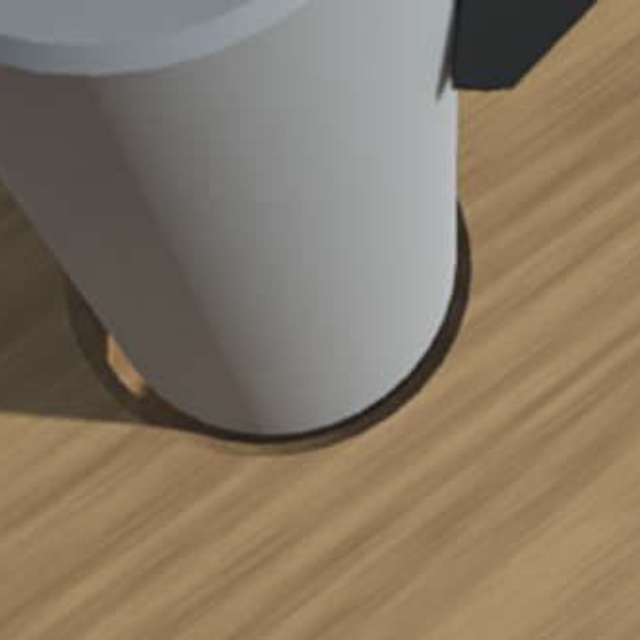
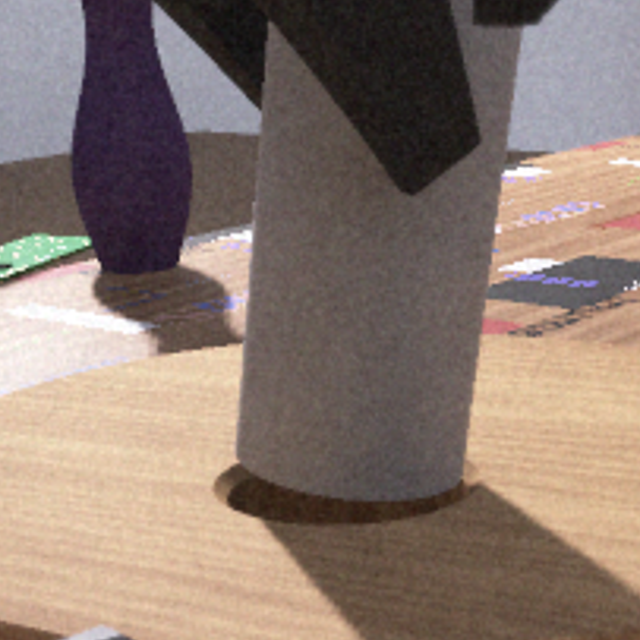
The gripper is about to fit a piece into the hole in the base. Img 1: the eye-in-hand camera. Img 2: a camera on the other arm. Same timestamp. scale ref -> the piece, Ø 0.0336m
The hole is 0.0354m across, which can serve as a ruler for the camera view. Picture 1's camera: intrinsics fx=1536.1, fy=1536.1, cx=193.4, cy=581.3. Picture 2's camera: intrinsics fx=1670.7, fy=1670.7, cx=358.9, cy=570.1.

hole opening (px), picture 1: (265, 265)
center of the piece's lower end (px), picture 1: (275, 261)
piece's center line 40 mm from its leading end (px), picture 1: (211, 56)
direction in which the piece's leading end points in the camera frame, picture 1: [0.16, 0.15, 0.97]
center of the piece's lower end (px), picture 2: (349, 460)
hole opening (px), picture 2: (347, 480)
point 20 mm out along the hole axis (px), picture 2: (341, 346)
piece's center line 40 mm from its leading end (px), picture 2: (378, 186)
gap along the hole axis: 2.5 mm
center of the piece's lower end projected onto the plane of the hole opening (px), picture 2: (349, 477)
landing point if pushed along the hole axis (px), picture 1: (276, 274)
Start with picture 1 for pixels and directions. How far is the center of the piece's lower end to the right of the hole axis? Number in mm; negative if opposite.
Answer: 1.0
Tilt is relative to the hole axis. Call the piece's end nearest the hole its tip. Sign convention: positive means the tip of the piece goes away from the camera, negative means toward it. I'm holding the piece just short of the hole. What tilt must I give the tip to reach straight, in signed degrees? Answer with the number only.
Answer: -6.5
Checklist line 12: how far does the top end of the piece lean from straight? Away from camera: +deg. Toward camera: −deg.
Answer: -6.5°
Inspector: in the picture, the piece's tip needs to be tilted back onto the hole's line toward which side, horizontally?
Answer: Left
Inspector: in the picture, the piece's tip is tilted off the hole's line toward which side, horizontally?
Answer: Right
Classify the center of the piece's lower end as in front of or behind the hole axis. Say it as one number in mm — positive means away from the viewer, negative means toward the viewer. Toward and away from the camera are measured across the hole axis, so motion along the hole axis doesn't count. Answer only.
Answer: -1.0
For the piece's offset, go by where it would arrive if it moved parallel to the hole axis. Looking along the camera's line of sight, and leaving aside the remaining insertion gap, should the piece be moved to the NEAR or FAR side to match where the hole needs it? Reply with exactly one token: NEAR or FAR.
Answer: FAR
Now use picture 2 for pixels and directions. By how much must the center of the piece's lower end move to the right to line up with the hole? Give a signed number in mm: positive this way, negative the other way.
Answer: -0.4
